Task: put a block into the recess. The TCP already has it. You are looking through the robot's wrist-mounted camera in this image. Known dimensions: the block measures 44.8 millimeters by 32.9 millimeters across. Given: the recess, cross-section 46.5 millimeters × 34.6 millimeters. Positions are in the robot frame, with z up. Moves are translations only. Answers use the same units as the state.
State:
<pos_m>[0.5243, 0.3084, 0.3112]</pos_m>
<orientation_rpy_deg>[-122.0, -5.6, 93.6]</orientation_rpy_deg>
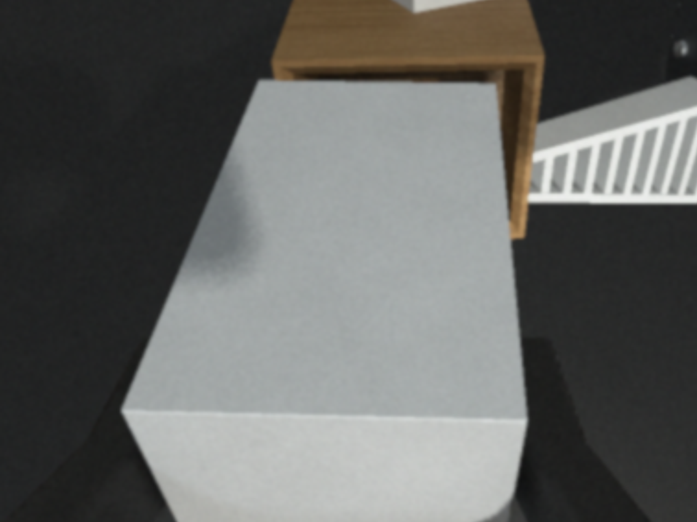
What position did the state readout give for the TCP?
[0.5243, 0.3084, 0.3112]
